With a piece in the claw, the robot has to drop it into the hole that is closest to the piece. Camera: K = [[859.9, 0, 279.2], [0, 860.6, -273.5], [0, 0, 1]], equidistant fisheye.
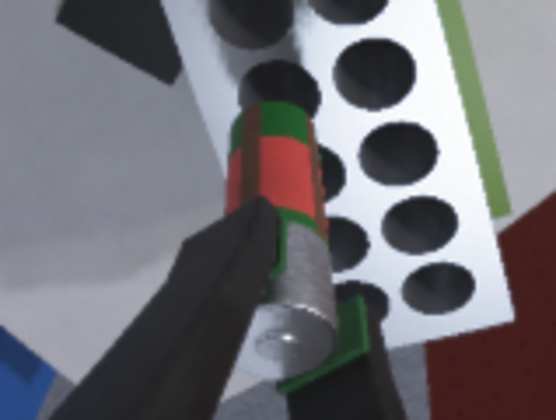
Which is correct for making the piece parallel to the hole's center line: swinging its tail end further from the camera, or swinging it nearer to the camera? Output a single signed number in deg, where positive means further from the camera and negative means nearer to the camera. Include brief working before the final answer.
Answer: If it were straight, the piece would be seen about 31° from end-on
It's seen about 33° from end-on
Its tail end leans 33 - 31 = 2° further from the camera, so its tip points nearer to the camera
Final answer: -2

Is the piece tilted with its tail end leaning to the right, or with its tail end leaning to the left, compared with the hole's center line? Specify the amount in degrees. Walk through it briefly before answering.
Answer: Tip at (273, 136)
50 mm back along its center line: (276, 272)
If it were straight, that would be at (250, 262)
The difference has a component of 26.8 px to the right
At about 5.28 px/mm, that's 26.8 / 5.28 = 5.1 mm
Its tail end leans asin(5.1 / 50) = 6° that way, so its tip points to the left
Final answer: 6° right

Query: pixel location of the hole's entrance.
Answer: (279, 97)

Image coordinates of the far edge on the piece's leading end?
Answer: (267, 169)

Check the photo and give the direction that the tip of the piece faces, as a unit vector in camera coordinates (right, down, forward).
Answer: [-0.02, -0.11, 0.99]

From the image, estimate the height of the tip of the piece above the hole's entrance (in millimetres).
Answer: 20.9

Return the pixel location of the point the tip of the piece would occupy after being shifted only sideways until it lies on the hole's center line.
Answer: (272, 136)

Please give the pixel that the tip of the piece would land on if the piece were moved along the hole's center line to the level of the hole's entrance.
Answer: (279, 96)
